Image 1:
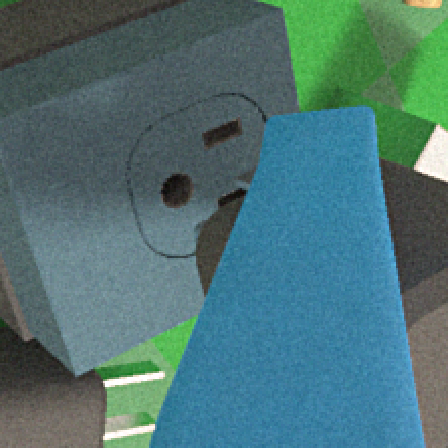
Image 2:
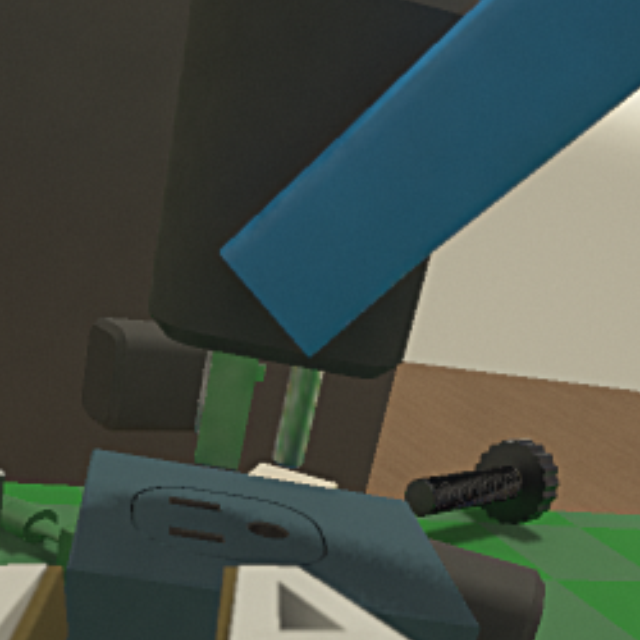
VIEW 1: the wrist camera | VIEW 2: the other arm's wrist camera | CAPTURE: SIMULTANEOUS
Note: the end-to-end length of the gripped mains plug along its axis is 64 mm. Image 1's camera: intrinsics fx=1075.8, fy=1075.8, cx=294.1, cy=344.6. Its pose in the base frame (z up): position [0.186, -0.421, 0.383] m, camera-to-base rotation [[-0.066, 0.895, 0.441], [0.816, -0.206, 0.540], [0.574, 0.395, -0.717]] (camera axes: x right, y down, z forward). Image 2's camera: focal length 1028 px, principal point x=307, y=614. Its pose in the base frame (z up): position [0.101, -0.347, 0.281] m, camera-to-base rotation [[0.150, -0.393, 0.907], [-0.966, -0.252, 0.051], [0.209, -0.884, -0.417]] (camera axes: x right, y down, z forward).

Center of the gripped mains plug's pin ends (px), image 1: x=232, y=218
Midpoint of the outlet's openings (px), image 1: x=205, y=177
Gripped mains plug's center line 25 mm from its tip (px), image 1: x=317, y=260
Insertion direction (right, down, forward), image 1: [-0.57, -0.40, 0.72]
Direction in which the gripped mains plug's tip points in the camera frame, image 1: [-0.57, -0.35, 0.75]
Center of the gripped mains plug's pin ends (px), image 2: x=248, y=456
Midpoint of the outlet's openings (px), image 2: x=229, y=523
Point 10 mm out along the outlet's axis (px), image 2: x=241, y=460
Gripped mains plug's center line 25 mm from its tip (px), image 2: x=282, y=288
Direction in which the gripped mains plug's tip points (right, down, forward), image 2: [-0.21, 0.86, 0.47]
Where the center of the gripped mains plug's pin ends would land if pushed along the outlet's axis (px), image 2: x=237, y=514
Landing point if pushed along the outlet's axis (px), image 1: x=204, y=202
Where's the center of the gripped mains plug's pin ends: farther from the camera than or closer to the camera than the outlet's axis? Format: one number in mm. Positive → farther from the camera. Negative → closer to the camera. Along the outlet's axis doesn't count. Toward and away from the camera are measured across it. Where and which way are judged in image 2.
4.5
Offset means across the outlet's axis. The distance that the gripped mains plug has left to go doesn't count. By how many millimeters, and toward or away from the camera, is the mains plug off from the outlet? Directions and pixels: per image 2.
4.5 mm away from the camera.
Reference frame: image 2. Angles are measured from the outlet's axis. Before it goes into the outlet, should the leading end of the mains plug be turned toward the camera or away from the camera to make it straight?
toward
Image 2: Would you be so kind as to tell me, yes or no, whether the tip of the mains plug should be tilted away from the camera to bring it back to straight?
No
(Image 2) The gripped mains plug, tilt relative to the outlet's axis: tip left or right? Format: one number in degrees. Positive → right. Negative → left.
0
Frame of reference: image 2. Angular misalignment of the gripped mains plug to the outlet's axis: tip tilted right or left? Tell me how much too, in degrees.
0°
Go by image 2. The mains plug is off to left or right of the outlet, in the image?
Right
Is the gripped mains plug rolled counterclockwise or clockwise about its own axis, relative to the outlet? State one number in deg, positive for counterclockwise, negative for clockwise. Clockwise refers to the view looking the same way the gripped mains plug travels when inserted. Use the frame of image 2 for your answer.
-1
